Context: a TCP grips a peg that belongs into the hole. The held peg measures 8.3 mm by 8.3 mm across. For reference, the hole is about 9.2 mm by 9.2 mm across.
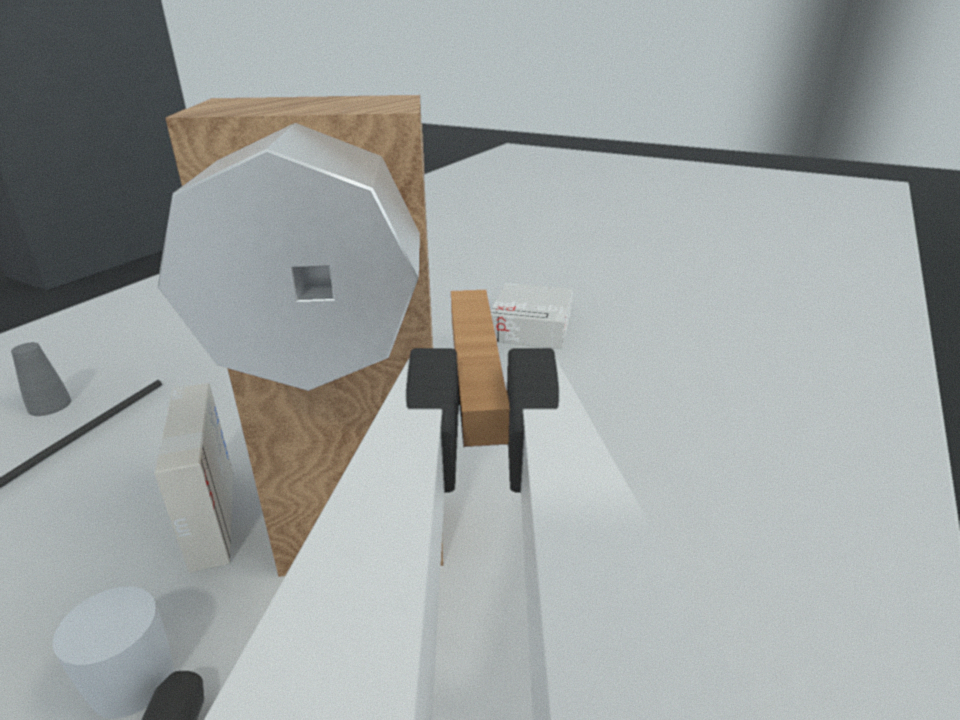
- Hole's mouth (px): (312, 283)
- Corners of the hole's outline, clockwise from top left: (291, 267), (328, 265), (333, 299), (297, 300)
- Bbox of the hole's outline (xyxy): [291, 265, 333, 300]
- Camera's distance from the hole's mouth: 16.6 cm
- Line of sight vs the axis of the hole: 24.4°
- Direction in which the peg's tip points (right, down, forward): [-0.09, -0.57, 0.82]
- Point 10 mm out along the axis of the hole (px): (306, 299)
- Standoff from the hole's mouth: 16.9 mm
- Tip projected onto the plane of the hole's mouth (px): (464, 278)
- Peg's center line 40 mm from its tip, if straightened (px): (482, 397)

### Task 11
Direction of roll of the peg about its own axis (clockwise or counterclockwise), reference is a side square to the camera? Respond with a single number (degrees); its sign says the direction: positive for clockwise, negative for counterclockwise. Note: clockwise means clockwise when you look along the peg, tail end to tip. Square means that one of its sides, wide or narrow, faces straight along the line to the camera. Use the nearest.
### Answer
6.4

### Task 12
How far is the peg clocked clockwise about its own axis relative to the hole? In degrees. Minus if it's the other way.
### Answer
0.0

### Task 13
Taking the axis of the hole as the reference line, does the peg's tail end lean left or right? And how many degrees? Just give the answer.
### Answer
Right, 1.4°

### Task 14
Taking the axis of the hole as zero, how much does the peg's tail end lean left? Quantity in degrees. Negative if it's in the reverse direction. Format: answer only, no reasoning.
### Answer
-1.4

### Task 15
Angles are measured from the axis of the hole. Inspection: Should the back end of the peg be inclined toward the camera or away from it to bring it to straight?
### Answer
The back end should be inclined 4.7° toward the camera.

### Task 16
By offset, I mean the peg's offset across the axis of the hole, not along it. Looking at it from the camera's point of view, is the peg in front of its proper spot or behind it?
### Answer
front
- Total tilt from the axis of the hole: 4.9°
